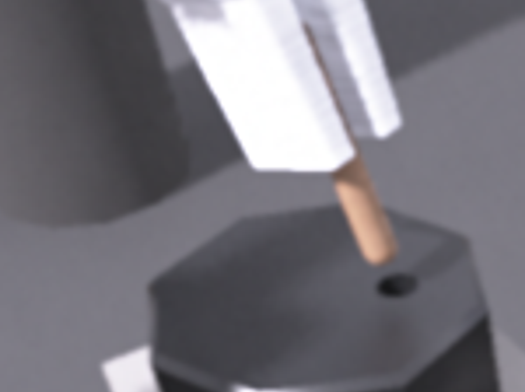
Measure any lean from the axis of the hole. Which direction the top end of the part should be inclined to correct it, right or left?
It should be inclined to the right.

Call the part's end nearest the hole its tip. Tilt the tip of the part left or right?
Left

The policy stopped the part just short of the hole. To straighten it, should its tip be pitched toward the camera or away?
Its tip should be pitched away from the camera.

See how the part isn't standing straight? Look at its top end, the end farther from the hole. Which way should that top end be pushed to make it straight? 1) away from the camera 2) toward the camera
2

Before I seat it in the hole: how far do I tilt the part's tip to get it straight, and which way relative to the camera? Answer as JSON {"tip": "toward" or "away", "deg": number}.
{"tip": "away", "deg": 11.3}

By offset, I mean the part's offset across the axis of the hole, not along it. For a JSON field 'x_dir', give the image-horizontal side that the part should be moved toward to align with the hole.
right

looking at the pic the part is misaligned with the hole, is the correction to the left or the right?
to the right
